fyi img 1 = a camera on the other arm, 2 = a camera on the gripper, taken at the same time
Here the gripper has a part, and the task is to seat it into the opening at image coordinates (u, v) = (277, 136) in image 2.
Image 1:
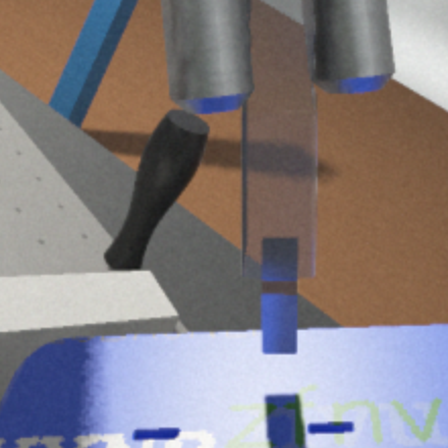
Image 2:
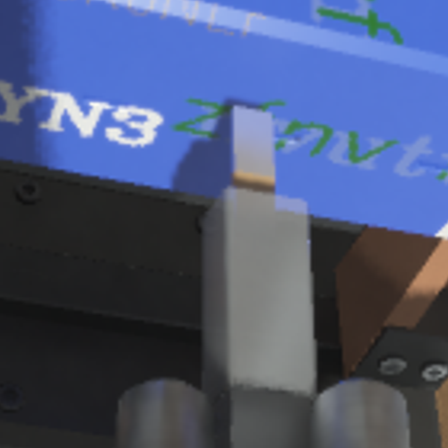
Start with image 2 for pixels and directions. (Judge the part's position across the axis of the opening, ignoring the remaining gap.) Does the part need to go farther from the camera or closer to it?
Farther from the camera, by 10.7 mm.
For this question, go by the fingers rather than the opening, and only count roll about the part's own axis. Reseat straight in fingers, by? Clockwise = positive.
-21°
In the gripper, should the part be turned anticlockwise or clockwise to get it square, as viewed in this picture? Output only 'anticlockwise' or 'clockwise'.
anticlockwise
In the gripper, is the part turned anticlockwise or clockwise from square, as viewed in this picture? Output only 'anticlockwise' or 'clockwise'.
clockwise
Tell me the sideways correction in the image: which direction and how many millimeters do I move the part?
Right, 2.9 mm
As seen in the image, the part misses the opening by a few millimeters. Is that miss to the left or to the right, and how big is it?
To the left, 2.9 mm
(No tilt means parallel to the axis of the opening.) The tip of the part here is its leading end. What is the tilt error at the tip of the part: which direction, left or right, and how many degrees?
Left, 2°
